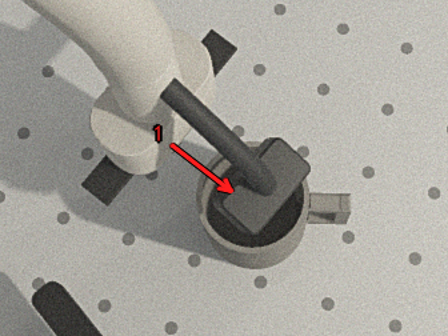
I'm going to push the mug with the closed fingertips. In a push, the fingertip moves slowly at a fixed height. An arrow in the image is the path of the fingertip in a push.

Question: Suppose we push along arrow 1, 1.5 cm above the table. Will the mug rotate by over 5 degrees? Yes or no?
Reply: No

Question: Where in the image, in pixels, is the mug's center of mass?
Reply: (263, 209)

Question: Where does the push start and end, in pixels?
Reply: From (172, 145) to (230, 190)
